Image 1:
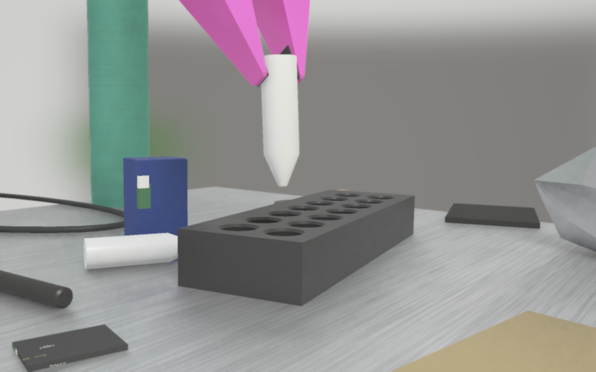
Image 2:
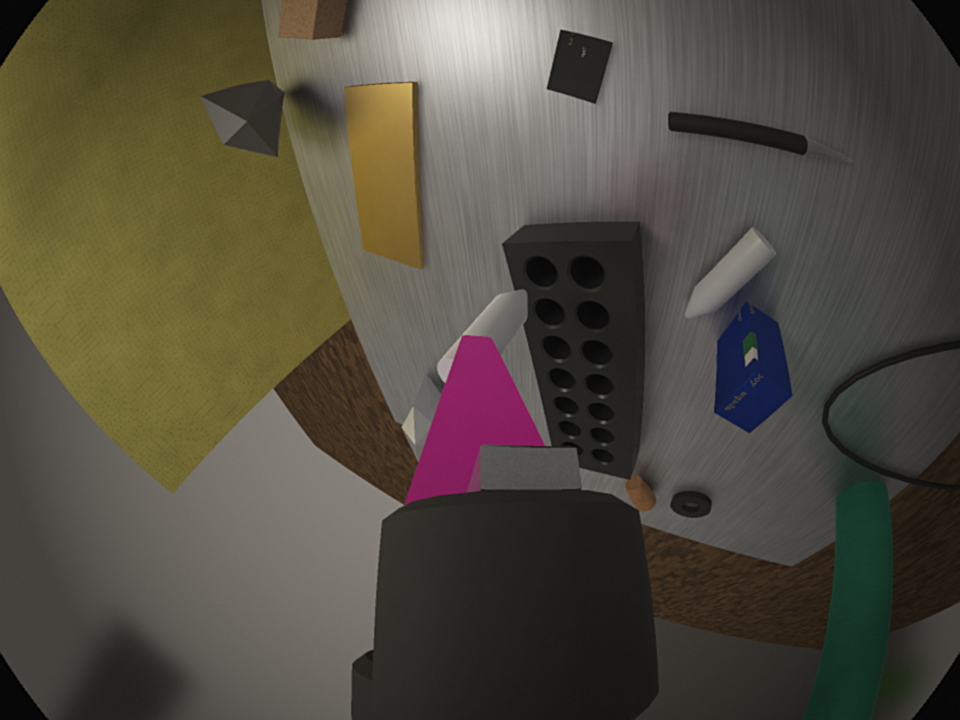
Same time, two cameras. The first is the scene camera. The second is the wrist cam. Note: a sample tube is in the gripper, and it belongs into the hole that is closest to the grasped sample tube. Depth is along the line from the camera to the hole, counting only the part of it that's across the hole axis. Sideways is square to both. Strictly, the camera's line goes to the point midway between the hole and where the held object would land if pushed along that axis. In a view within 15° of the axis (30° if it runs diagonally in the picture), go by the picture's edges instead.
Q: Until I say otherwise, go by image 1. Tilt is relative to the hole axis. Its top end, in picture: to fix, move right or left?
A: right
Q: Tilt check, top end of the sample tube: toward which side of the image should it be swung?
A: Right
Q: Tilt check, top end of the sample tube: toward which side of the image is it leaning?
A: Left
